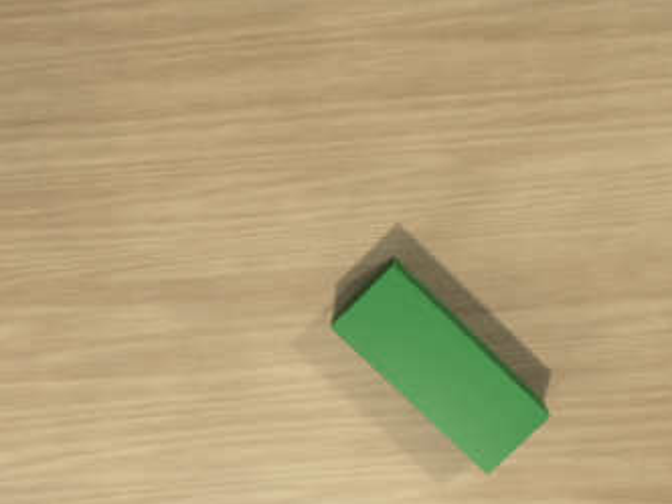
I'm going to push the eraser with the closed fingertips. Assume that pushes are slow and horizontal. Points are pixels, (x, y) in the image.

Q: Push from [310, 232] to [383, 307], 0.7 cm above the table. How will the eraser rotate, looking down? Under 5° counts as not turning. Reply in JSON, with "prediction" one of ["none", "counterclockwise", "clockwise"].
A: {"prediction": "none"}
